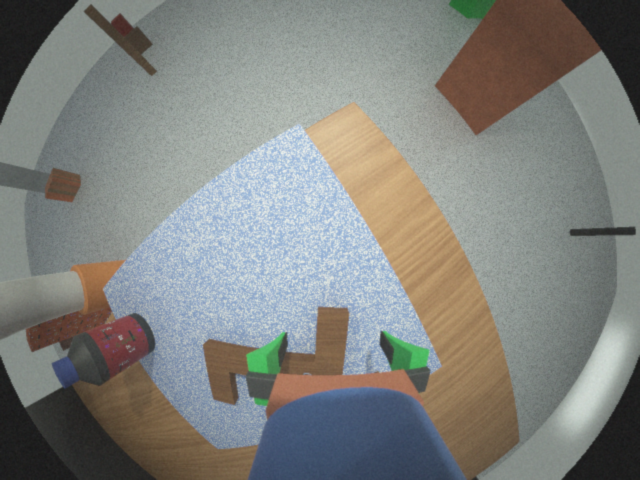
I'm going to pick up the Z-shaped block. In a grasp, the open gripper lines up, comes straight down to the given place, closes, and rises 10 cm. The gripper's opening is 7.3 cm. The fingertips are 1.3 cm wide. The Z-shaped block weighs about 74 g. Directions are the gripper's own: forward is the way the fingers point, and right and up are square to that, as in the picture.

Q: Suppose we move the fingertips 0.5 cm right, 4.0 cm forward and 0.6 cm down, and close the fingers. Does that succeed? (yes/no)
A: yes

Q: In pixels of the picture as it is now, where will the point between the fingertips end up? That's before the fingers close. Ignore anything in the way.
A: [337, 326]
